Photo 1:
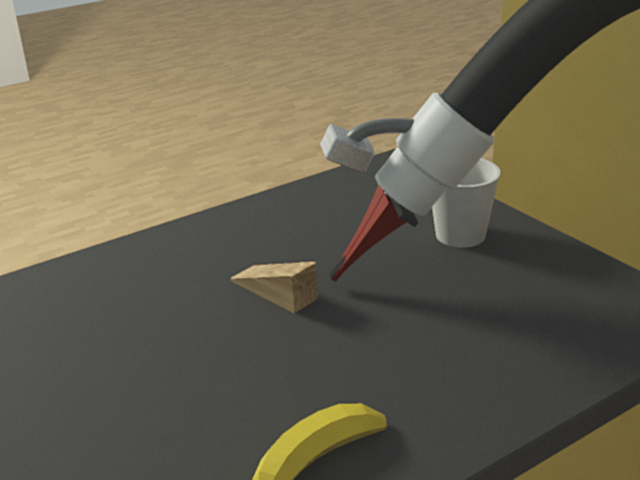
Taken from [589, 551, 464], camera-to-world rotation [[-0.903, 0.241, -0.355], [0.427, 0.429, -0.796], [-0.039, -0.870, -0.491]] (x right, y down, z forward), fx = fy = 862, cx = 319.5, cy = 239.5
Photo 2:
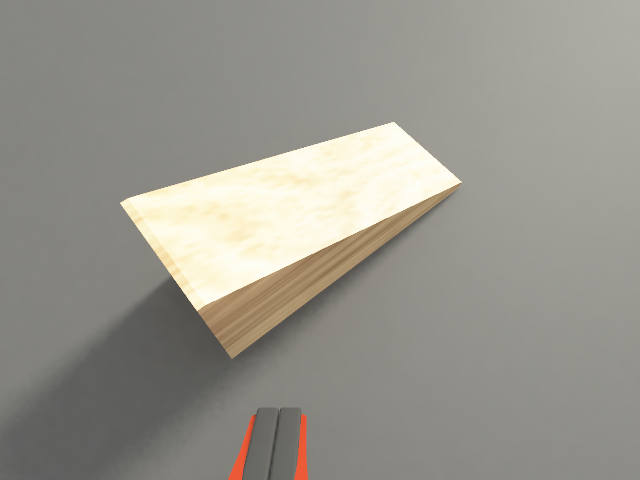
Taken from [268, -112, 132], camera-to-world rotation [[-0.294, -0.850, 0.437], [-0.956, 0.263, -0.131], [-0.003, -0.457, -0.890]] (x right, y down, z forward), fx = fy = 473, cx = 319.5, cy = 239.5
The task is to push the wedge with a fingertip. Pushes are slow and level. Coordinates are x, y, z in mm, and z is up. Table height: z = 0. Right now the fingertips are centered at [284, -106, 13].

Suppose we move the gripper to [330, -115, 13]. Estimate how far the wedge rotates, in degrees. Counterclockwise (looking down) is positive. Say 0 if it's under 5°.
-20
